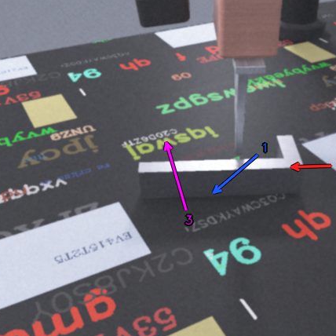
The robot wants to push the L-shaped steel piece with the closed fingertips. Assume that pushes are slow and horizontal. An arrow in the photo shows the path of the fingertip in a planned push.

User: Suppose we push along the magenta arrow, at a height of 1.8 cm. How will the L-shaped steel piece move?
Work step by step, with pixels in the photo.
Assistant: The push goes from (185, 209) to (166, 143).
In the photo, it goes mostly up.
The center of mass is at (235, 173).
The push's line passes left of the center of mass.
Pushing up, left of the center of mass, turns it clockwise.
Answer: It slides, and turns clockwise by about 35° (seen from above).
